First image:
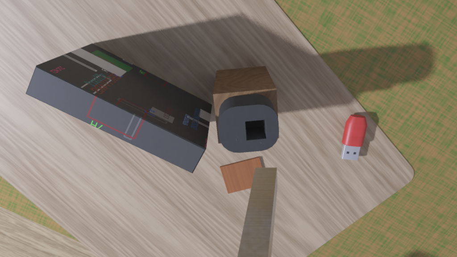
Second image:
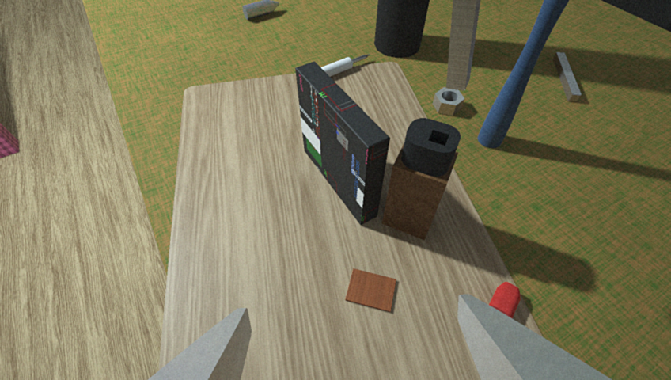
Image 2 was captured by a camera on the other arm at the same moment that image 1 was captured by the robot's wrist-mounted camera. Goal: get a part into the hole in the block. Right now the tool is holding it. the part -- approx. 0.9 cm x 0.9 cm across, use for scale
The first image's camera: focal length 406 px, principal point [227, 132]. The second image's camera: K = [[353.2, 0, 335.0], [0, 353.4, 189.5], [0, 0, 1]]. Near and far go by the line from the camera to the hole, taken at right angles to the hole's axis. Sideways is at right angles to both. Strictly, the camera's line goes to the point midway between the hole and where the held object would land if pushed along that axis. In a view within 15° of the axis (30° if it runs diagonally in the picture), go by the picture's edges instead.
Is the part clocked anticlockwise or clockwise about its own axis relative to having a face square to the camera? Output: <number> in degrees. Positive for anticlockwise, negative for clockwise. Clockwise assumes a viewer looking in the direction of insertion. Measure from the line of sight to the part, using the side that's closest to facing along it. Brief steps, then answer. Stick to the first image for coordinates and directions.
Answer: Across its tip, its midline runs from [257, 176] to [275, 176]
Square to the camera, that would run from [257, 174] to [275, 177]
So it's rolled about 9° anticlockwise
Answer: 9
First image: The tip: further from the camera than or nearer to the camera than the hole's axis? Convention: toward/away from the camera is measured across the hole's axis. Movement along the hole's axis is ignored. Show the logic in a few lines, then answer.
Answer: The first image: tip at [266, 176], hole at [256, 130]
The second image: tip at [457, 84], hole at [439, 137]
Let g be the gap along the axis, d the offset away from the first image's camera, and s the offset to the right in the first image
s ≈ 0.5 mm
In the first image it looks 20.1 mm out along the axis: 0.33 g + 0.94 d = 20.1
In the second image it looks 26.9 mm out along the axis: 0.74 g - 0.67 d + 0.04 s = 26.9
Solving: g = 42.3 mm, d = 6.5 mm
Answer: further
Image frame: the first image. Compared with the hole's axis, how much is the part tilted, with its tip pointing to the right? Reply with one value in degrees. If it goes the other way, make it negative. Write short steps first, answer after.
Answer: Tip at [266, 176]
30 mm back along its center line: [260, 217]
If it were straight, that would be at [274, 212]
The difference has a component of 14.1 px to the left
At about 2.8 px/mm, that's 14.1 / 2.8 = 5.0 mm
Its rear end leans asin(5.0 / 30) = 10° that way, so its tip points to the right
Answer: 10
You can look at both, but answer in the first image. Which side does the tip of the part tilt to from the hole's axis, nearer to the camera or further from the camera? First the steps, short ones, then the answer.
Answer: Tip at [266, 176]
30 mm back along its center line: [260, 217]
If it were straight, that would be at [274, 212]
The difference has a component of 2.8 px further from the camera
At about 2.44 px/mm, that's 2.8 / 2.44 = 1.1 mm
Its rear end leans asin(1.1 / 30) = 2° that way, so its tip points nearer to the camera
Answer: nearer
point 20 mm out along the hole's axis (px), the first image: [258, 144]
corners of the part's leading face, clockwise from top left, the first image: [257, 168], [275, 168], [276, 184], [258, 184]
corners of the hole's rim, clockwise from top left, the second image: [433, 129], [449, 134], [445, 145], [428, 140]
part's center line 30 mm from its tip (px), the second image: [464, 26]
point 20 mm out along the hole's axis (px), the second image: [447, 111]
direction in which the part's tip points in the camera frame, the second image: [0.18, 0.61, 0.78]
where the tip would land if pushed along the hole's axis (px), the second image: [438, 144]
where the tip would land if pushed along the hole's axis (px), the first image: [259, 141]
